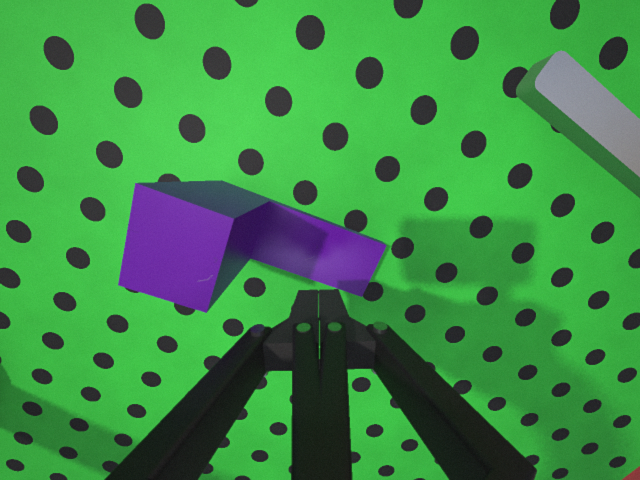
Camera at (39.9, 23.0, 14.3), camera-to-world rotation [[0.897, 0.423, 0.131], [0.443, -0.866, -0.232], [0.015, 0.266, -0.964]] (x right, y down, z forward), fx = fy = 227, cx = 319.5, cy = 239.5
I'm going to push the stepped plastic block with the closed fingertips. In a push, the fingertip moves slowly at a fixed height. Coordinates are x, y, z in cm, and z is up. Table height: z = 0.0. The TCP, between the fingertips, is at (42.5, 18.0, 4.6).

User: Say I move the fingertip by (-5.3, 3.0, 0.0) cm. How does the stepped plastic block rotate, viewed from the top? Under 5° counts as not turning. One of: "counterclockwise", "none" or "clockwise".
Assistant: counterclockwise

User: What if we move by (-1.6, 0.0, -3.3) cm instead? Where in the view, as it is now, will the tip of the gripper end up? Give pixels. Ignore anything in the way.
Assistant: (294, 261)

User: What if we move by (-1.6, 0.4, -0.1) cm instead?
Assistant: (292, 278)

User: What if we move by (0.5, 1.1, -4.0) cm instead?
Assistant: (332, 256)
